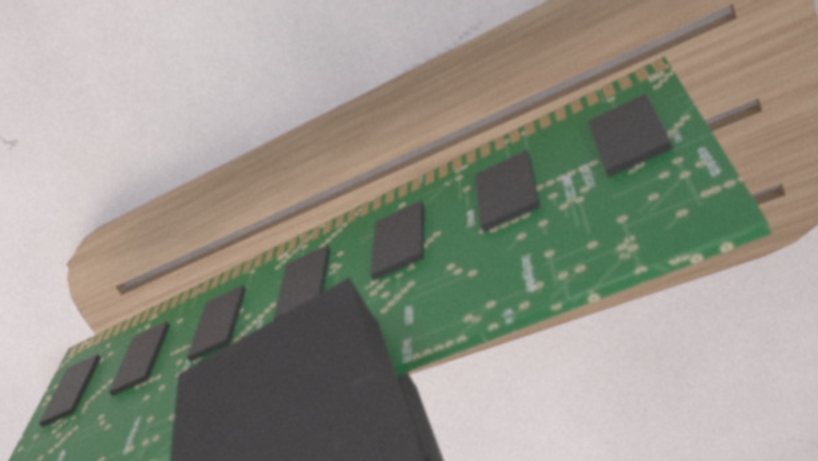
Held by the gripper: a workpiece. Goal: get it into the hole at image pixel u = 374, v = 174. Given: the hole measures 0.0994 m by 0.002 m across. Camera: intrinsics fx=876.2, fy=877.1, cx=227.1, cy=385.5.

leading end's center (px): (316, 231)
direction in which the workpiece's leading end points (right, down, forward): [0.18, -0.62, 0.77]
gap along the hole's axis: 9.0 mm
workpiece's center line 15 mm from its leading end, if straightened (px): (303, 281)
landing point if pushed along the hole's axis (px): (324, 205)
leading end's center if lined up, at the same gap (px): (369, 200)
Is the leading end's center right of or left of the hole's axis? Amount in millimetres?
left, 6.4 mm
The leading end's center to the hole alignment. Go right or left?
right
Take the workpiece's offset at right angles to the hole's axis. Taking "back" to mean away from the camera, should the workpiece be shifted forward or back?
forward
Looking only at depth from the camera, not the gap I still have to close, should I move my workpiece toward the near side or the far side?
Toward the near side.
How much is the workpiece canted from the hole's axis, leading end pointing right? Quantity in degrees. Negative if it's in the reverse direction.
-1.9
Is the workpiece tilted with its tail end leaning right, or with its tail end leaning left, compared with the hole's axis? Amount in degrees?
right, 1.9 deg
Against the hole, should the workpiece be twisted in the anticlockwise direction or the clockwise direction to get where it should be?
clockwise
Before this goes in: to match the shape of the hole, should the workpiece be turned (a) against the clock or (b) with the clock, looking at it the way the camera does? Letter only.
b
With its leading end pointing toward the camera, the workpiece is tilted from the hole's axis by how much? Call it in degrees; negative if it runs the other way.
1.3
